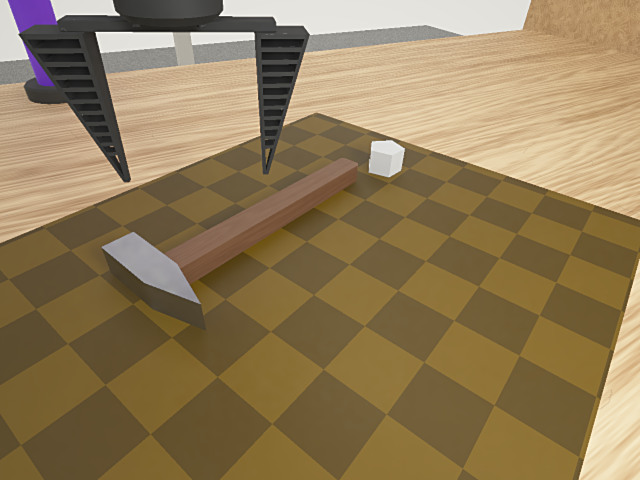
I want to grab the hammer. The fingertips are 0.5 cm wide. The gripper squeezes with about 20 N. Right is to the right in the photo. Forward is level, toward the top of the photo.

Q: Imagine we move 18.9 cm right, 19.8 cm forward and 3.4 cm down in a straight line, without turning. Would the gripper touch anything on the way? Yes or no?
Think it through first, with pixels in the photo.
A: Path of the gripper's tip: (198, 176) to (401, 125)
Height above the table: 7.5 cm to 4.1 cm
Nothing is in the way.
Answer: No
